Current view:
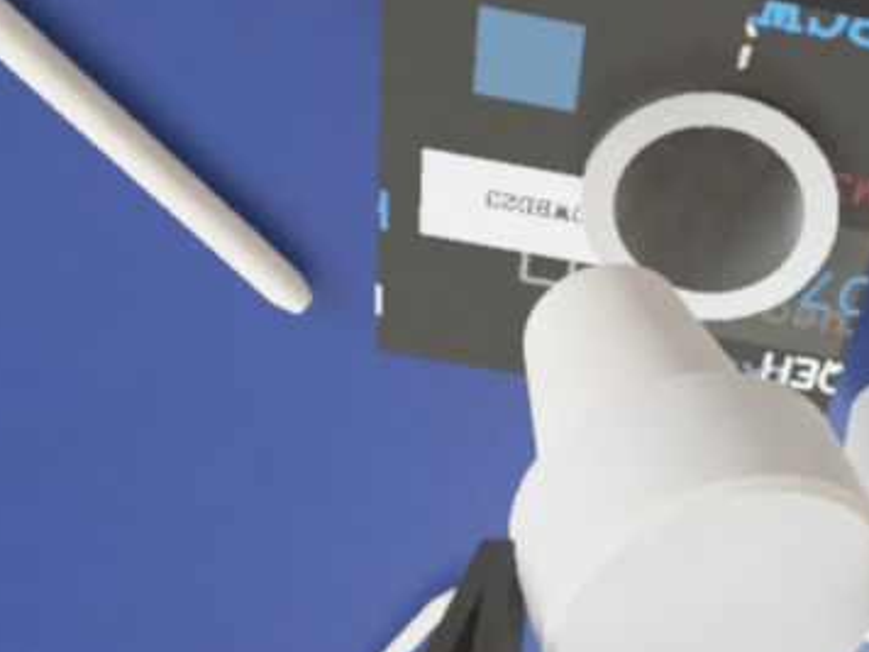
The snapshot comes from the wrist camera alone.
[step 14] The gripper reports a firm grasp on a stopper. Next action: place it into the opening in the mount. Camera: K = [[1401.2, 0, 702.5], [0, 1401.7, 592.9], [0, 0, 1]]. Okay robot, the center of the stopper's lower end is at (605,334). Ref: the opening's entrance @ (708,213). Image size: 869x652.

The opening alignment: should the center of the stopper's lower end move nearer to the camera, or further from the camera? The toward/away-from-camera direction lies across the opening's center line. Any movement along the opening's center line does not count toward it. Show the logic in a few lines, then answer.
Tip at (605,334), opening at (708,213)
Gap along the axis ≈ 30.2 mm
Pushed straight in, it lands at (628,181)
Its miss has a component of 22.6 px nearer to the camera
Scale that way ≈ 7.22 px/mm
Offset = 22.6 / 7.22 = 3.1 mm
So: Further
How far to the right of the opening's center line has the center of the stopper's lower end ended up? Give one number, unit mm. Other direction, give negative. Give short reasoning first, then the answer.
Tip at (605,334), opening at (708,213)
Gap along the axis ≈ 30.2 mm
Pushed straight in, it lands at (628,181)
Its miss has a component of 83.8 px to the left
Scale that way ≈ 8.22 px/mm
Offset = 83.8 / 8.22 = 10.2 mm
So: -10.2
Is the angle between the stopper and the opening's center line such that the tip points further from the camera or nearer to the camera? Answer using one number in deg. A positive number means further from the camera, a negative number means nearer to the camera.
2
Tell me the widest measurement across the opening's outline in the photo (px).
193
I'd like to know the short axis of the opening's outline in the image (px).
168
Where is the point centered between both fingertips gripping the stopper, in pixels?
(703,575)
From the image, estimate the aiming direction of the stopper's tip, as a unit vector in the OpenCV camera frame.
[-0.29, -0.71, 0.65]
